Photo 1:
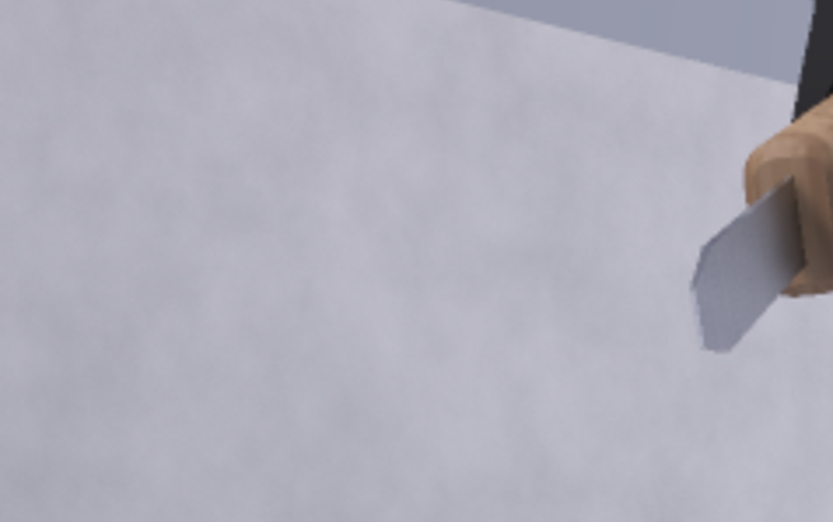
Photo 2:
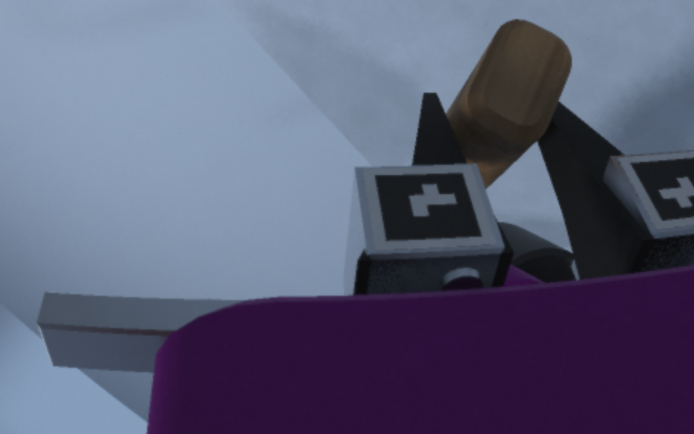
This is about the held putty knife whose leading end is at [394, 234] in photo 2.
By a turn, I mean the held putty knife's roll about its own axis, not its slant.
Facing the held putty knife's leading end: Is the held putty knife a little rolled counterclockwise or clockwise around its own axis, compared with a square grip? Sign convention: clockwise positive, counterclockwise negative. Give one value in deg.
-31

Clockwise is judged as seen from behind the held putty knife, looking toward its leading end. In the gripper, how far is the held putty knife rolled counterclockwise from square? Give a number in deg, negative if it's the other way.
-31
